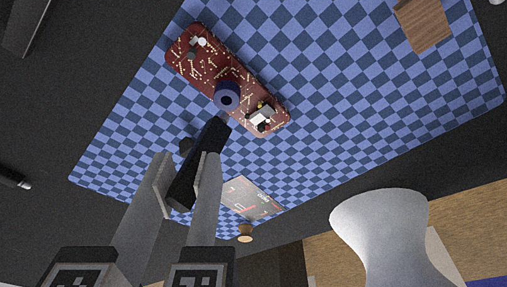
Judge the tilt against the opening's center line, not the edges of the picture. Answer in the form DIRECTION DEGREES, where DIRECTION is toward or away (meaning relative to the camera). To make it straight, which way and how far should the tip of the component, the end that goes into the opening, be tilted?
away 4
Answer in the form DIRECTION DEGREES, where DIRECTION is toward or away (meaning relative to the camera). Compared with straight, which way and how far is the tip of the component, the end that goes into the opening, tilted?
toward 4
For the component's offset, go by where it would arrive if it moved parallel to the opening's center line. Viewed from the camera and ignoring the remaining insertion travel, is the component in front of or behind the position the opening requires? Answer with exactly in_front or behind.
behind
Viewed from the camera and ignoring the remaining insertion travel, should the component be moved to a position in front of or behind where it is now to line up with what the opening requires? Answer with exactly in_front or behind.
in_front
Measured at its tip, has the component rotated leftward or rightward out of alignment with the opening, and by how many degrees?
Rightward, 14°
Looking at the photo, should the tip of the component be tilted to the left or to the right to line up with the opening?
To the left.
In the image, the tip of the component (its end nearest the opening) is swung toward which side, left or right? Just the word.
right
